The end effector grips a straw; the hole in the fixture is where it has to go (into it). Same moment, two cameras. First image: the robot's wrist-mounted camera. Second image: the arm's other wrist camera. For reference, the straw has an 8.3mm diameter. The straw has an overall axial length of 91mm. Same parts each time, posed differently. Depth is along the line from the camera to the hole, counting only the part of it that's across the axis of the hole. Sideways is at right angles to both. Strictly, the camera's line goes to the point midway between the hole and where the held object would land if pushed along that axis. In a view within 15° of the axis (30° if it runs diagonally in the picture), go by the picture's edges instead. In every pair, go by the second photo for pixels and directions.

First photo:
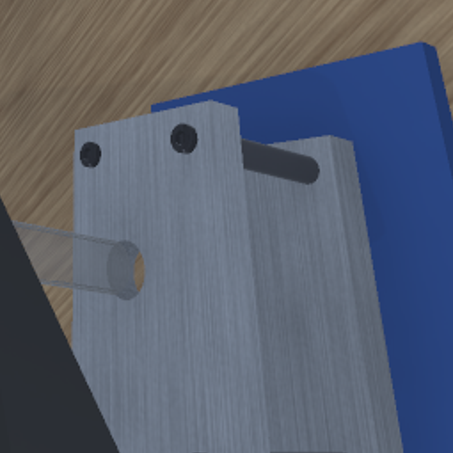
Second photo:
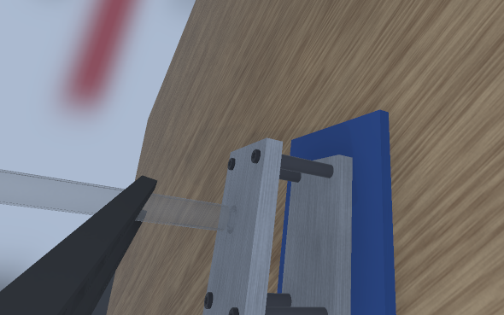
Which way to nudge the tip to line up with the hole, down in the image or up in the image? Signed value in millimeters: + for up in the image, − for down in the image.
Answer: -0.1
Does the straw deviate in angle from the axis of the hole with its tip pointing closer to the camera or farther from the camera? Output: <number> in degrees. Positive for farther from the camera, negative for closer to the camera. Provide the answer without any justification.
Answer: 1
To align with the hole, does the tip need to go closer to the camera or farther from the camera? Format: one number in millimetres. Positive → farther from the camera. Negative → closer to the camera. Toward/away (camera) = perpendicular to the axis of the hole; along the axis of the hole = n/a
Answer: 0.0
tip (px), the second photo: (224, 218)
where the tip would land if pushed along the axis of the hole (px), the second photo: (232, 218)

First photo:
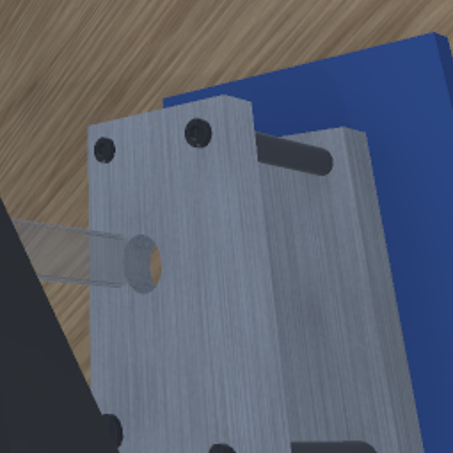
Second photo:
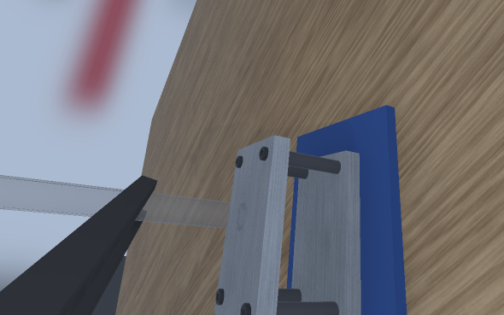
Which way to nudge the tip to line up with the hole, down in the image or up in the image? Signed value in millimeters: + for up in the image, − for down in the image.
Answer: 0.0
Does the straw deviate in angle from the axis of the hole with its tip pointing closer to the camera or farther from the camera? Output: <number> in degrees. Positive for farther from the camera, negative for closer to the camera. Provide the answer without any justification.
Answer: 0
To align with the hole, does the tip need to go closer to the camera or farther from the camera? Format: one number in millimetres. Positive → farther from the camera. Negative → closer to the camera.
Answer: 0.0
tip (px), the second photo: (225, 214)
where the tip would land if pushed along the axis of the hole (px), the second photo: (241, 216)

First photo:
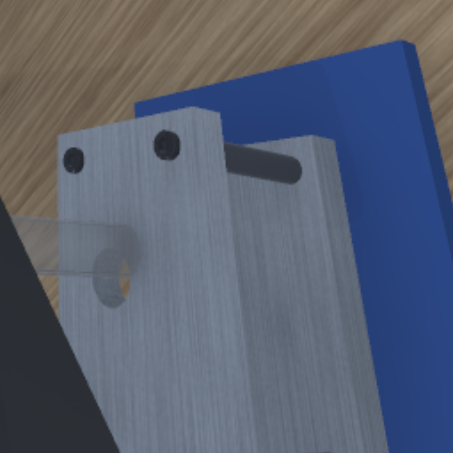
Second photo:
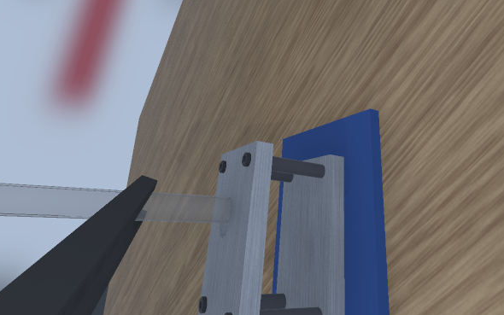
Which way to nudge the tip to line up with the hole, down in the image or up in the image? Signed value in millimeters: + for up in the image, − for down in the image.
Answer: -4.1
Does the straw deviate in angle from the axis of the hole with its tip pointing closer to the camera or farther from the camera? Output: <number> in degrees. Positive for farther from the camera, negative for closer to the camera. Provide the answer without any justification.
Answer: -7
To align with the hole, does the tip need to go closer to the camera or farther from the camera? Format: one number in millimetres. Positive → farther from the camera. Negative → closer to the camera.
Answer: 4.6
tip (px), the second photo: (228, 209)
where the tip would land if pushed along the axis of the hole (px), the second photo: (230, 210)

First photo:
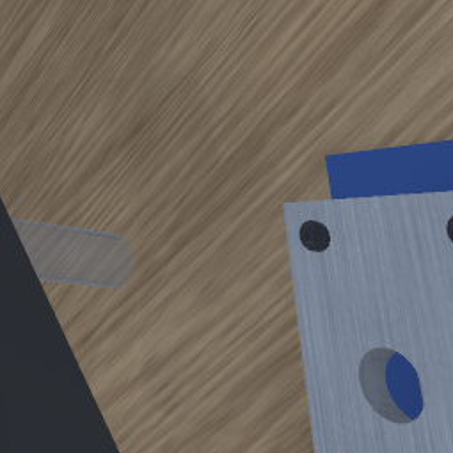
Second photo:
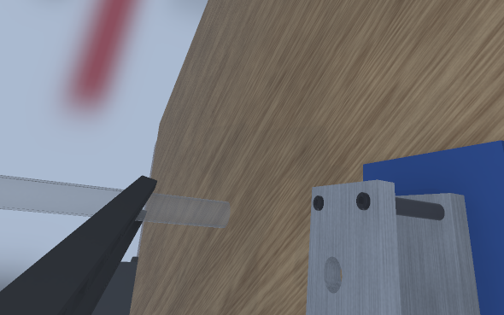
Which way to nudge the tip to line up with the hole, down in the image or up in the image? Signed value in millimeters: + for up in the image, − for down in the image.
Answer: -14.6
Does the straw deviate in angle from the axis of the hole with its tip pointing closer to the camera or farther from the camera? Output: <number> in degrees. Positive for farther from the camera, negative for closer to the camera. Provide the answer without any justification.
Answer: 0
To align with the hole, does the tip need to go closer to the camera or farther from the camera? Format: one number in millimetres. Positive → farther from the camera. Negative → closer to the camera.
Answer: -26.6
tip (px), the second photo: (225, 214)
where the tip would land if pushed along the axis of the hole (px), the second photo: (291, 221)

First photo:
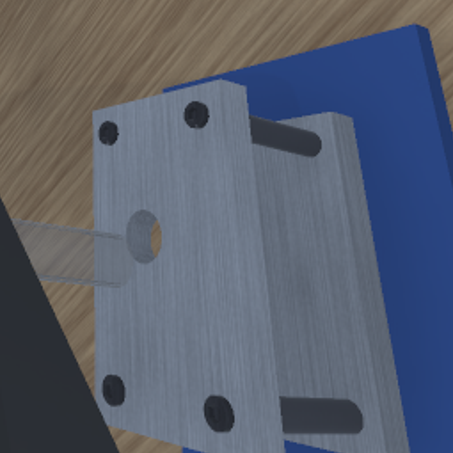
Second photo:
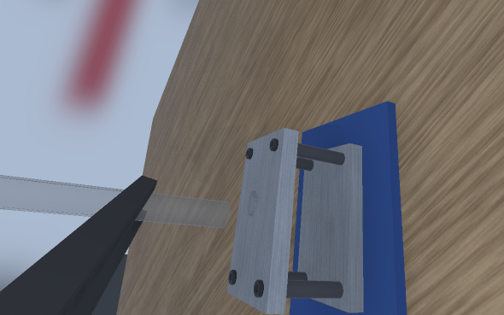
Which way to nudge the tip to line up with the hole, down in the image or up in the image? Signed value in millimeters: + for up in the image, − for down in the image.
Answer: 4.8
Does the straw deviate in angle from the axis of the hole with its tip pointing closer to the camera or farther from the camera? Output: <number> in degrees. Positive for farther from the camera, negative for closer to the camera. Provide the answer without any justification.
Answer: 0
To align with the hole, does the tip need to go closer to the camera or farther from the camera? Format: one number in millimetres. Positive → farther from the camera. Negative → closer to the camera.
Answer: 5.9
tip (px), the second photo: (225, 214)
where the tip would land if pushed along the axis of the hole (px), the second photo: (256, 218)

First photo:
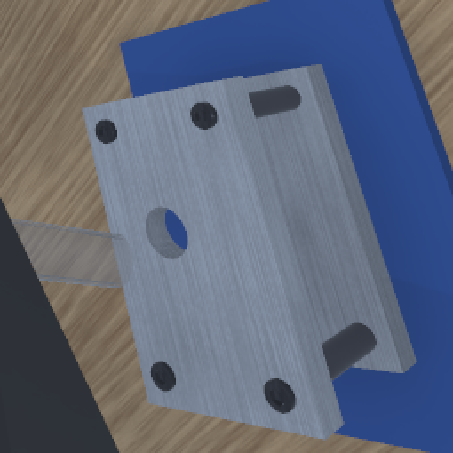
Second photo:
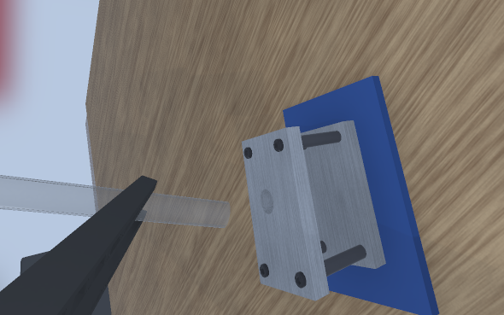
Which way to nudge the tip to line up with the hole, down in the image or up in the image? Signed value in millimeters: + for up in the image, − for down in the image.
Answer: 0.8
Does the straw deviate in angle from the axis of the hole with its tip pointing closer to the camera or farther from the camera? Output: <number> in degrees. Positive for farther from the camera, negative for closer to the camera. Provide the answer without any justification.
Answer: -5
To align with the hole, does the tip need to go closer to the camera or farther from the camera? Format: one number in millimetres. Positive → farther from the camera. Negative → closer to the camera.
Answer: 4.1
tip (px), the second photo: (225, 214)
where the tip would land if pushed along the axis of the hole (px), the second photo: (272, 202)
